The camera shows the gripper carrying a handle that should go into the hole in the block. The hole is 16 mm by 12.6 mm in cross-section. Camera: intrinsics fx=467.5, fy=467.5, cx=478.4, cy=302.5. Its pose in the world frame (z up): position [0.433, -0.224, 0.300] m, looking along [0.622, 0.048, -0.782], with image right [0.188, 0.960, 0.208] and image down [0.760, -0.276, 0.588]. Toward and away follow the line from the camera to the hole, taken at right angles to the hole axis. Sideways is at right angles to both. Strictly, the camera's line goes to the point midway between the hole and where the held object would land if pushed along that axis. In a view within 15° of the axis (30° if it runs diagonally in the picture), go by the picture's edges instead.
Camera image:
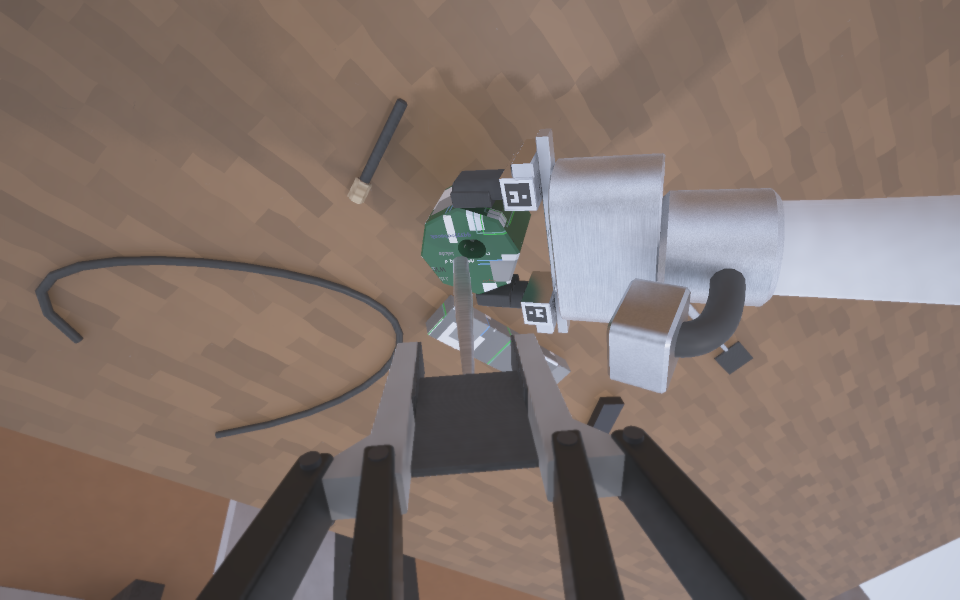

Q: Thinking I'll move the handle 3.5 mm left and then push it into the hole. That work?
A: Not yet. That move goes the wrong way. Swing the handle's rear end 8.8° left and 22.9° to the far side, pivoting on its leading end. Turn it 6.8° counterclockwise, as seen from its rear end. Shift the handle 3.5 mm right. Then slide it straight in.

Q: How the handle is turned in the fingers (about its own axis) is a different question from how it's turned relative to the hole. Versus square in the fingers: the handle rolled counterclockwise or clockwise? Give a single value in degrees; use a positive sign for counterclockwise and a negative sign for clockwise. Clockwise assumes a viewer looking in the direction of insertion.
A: 0.0

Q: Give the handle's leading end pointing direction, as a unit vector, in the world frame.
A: [0.25, 0.10, -0.96]

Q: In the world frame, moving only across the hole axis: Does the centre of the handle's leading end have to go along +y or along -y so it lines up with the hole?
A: +y

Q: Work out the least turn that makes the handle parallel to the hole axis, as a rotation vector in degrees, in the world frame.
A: [20, 13, 6]

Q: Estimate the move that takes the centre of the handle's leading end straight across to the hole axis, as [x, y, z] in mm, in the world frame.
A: [-0.2, 3.8, 1.8]

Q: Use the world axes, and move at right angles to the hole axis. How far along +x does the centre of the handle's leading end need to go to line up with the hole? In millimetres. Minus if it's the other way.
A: -0.2
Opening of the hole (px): [471, 249]
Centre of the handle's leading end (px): [460, 258]
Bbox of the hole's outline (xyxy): [457, 239, 486, 258]
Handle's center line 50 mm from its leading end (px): [463, 294]
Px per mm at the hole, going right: 1.8
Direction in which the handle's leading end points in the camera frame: [-0.06, -0.40, 0.91]
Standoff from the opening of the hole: 8.7 mm
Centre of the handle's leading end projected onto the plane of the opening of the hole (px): [464, 249]
